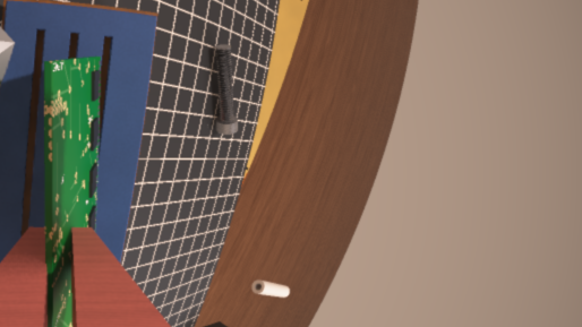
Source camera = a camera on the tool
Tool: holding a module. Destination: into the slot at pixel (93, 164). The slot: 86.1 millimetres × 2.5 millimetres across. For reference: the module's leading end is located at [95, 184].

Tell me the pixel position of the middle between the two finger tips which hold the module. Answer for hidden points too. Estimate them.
[60, 244]
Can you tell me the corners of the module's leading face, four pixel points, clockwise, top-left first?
[95, 62], [100, 62], [93, 287], [88, 286]
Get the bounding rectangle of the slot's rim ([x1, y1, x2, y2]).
[76, 39, 111, 270]
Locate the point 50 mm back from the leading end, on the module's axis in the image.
[63, 253]
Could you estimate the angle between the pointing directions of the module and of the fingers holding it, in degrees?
16°
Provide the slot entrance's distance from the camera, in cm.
14.0 cm
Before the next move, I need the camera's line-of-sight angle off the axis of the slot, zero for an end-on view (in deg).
18°
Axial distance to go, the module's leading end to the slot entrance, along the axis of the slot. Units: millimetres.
2.9 mm
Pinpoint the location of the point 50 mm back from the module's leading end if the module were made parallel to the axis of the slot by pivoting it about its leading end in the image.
[114, 261]
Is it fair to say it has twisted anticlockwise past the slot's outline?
Yes
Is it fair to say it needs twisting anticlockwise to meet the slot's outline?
No
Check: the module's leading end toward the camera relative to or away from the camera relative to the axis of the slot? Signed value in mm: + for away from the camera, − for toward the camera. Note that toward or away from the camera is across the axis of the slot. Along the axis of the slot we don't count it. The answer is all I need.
+6.0
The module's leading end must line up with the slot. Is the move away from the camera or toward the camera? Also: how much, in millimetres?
toward, 6.0 mm
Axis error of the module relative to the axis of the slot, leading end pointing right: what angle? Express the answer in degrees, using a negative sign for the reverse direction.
+12
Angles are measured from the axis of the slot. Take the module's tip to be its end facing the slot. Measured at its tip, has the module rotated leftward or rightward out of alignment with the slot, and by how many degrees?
Rightward, 12°
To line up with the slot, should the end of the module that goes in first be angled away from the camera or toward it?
toward
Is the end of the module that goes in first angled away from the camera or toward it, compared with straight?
away
